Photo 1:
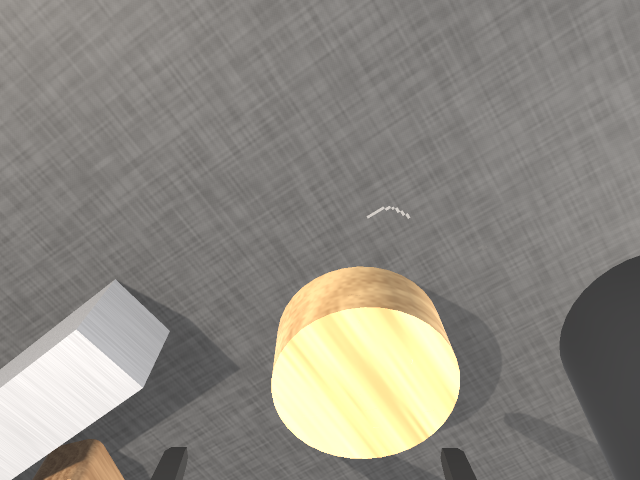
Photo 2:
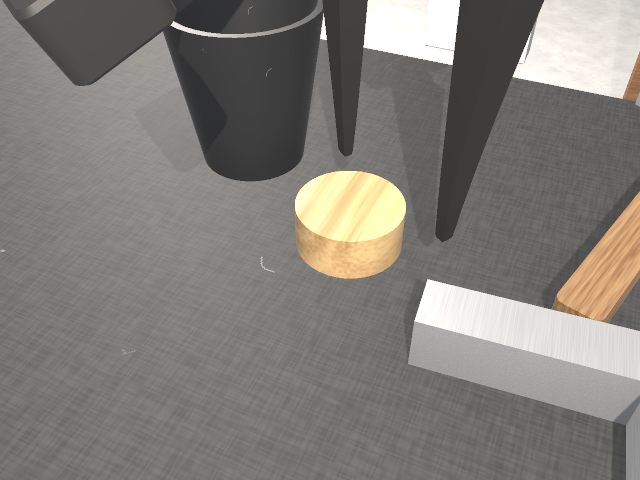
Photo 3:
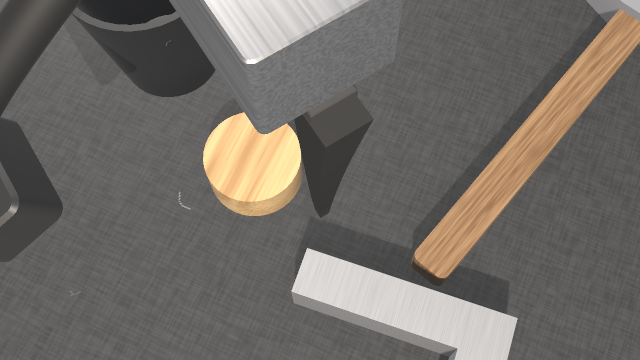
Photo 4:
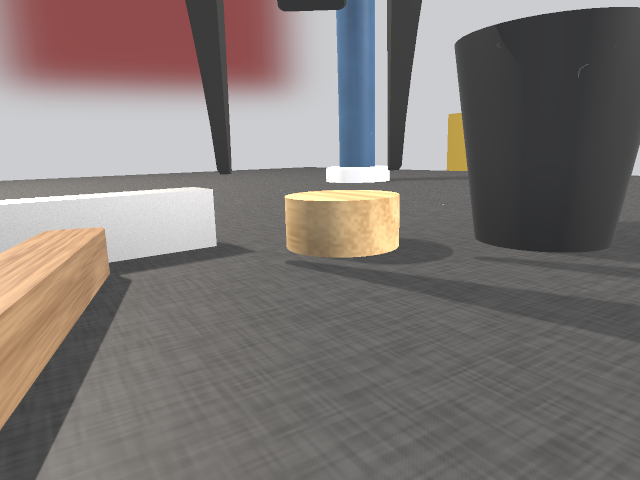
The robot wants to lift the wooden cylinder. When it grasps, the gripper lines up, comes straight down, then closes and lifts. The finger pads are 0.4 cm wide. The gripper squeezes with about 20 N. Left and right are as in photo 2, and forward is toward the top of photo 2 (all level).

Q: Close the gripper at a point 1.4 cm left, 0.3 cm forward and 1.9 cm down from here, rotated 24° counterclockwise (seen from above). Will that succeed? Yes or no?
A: Yes
